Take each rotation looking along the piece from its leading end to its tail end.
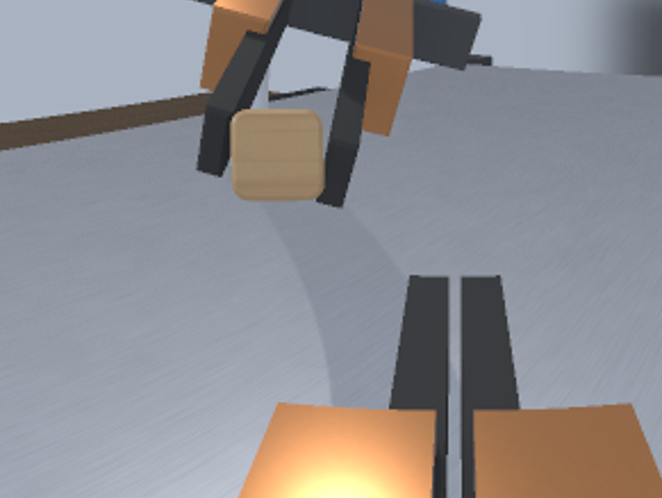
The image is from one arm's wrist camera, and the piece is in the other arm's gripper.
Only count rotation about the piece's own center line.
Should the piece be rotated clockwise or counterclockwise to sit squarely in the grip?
clockwise
